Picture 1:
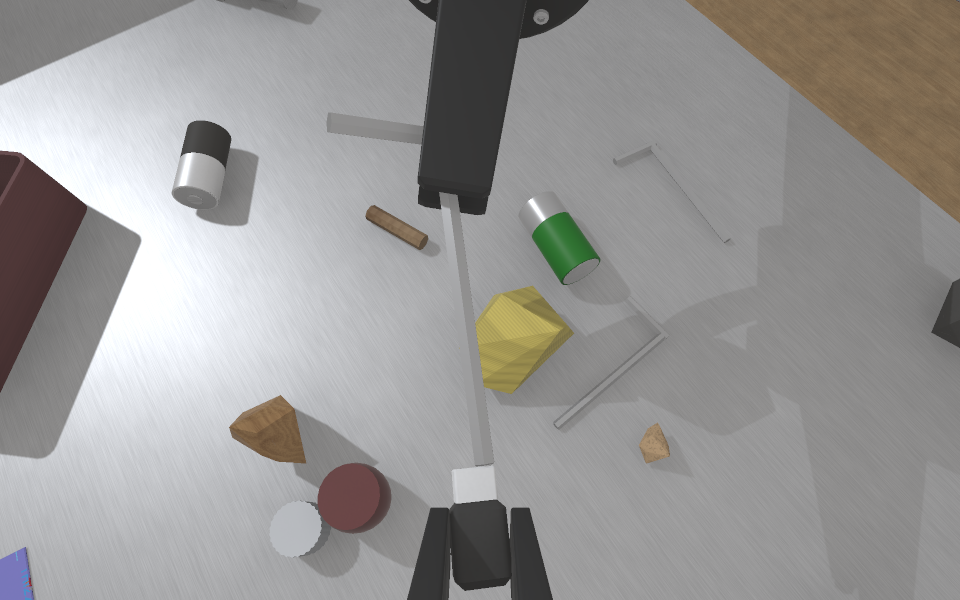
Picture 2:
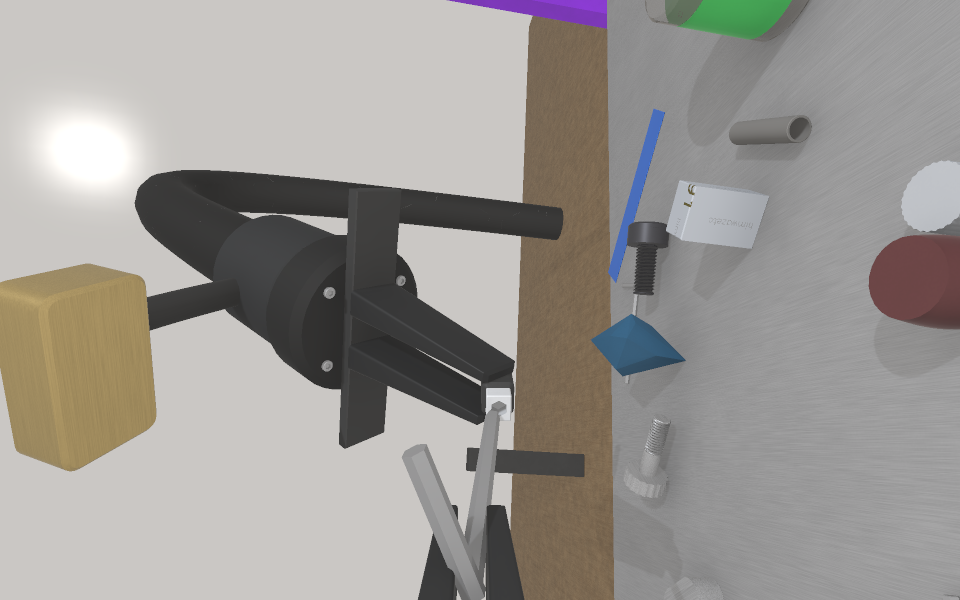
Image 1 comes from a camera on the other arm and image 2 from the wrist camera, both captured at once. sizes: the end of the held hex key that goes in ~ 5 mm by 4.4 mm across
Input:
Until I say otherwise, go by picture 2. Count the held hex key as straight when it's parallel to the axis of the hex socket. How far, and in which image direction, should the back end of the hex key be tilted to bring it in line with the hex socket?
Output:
5° to the right
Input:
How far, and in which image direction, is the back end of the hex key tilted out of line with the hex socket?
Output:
5° to the left
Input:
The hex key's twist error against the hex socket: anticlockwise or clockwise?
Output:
The twist error is anticlockwise.
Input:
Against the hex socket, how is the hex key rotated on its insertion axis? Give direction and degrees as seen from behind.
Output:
Anticlockwise 21°
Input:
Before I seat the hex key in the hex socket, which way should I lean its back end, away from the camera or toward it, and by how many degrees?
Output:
Away from the camera, by 3 degrees.
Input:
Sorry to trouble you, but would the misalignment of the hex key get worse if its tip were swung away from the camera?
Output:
Yes
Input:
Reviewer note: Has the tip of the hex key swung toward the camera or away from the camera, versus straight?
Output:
The tip has swung 3° away from the camera.
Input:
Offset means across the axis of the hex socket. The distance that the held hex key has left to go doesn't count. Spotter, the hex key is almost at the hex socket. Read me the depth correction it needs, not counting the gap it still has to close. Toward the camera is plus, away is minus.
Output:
+2.4 mm
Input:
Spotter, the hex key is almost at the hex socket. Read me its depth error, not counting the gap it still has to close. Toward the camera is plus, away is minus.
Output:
-2.4 mm
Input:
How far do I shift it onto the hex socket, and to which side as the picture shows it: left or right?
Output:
2.3 mm to the right
